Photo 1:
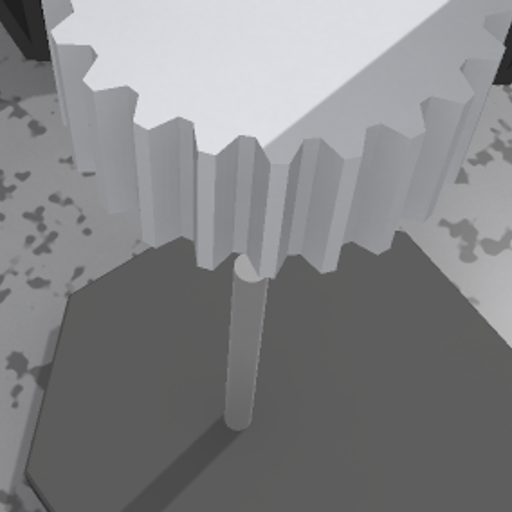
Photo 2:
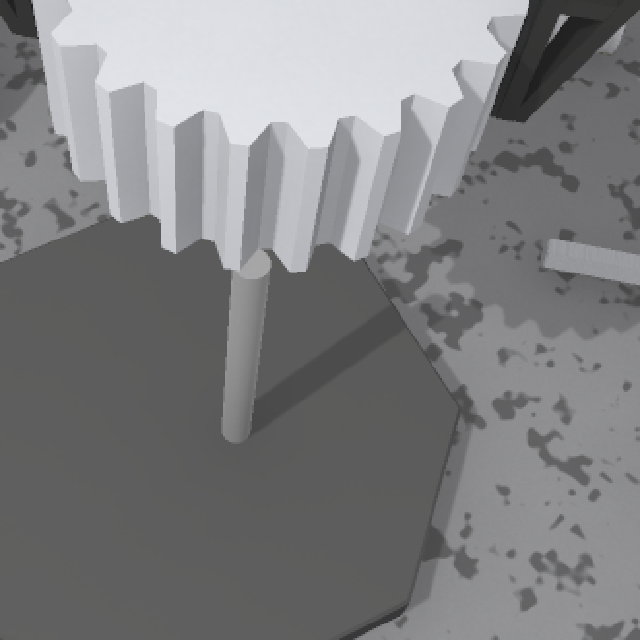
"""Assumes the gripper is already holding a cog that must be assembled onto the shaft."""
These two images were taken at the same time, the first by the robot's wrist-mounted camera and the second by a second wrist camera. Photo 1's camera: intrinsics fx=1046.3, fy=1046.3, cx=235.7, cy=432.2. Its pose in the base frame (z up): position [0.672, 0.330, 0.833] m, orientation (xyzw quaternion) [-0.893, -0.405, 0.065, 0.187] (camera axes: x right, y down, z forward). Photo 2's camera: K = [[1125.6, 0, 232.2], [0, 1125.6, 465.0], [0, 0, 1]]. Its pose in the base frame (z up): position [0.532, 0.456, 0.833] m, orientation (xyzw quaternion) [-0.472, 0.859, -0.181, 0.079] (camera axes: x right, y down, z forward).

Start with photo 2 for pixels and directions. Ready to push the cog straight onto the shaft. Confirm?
Yes. It's lined up and straight, so guide it straight on.
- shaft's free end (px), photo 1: (251, 266)
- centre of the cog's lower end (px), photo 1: (266, 102)
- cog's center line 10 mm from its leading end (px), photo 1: (272, 46)
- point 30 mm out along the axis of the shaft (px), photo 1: (262, 151)
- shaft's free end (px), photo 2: (251, 263)
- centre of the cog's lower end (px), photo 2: (267, 86)
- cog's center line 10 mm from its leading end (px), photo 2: (273, 26)
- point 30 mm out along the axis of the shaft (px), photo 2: (263, 136)
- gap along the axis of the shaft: 39.6 mm
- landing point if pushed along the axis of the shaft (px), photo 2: (251, 264)
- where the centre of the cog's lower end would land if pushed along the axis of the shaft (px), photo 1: (251, 265)
